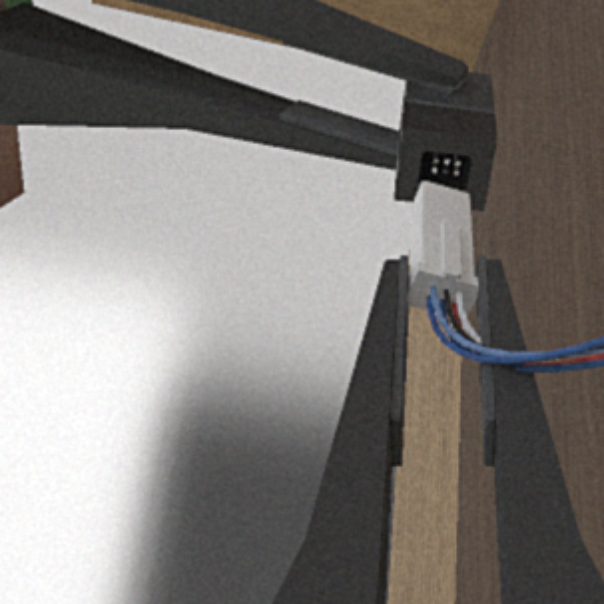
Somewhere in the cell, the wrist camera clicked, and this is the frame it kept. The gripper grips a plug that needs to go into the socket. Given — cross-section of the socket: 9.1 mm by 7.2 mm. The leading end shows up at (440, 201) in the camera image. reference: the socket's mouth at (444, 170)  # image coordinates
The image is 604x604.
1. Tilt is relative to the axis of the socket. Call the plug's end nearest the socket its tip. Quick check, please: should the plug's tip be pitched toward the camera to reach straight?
No
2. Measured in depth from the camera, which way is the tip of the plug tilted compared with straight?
Toward the camera
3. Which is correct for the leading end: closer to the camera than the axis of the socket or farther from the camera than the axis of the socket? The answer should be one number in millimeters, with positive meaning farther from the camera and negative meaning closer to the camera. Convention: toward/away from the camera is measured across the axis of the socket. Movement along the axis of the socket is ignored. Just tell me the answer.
-2.9
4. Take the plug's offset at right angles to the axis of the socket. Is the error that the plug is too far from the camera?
No
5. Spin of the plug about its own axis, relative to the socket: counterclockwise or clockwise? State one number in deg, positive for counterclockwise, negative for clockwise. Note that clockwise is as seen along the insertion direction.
-12
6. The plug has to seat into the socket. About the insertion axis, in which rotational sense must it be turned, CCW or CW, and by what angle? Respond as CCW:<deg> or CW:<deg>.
CCW:12
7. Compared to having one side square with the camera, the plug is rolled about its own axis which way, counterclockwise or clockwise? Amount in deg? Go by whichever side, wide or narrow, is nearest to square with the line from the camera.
21 degrees clockwise
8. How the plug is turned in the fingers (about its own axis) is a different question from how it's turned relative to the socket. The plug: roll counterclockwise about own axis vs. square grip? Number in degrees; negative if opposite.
-20
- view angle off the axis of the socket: 29 degrees
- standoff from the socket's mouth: 15.8 mm
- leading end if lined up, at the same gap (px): (444, 216)
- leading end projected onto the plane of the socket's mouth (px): (440, 156)
